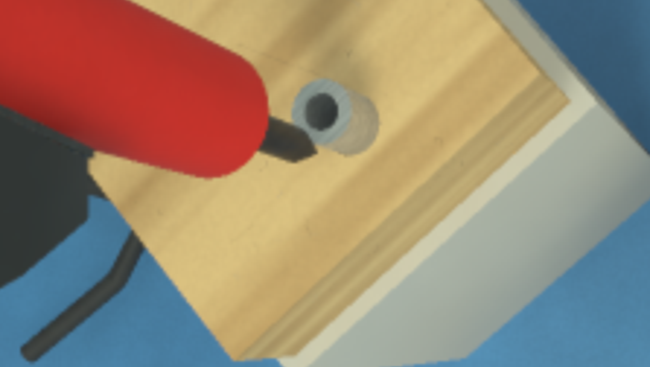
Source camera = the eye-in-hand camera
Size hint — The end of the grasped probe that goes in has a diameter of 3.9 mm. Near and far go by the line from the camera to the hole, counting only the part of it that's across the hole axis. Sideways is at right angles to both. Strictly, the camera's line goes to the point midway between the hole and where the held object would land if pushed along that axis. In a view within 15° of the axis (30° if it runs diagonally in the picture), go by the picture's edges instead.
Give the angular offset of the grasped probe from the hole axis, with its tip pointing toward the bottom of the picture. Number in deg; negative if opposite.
1
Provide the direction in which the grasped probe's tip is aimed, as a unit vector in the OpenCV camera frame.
[0.32, -0.07, 0.94]
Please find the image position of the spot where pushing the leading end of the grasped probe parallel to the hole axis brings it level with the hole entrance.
(319, 153)
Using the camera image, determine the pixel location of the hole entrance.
(321, 111)
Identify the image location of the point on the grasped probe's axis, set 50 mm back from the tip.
(61, 58)
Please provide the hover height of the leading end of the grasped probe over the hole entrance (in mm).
1.3 mm
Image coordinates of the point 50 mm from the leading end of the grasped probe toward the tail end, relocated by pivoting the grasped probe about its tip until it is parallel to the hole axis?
(52, 64)
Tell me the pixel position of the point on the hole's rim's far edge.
(305, 106)
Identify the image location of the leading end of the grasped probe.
(315, 152)
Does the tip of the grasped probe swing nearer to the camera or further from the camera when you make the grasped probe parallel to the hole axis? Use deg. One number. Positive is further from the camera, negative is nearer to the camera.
-1
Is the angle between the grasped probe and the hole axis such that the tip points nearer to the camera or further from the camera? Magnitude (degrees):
further, 1°
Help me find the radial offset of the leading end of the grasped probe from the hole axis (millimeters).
4.8 mm
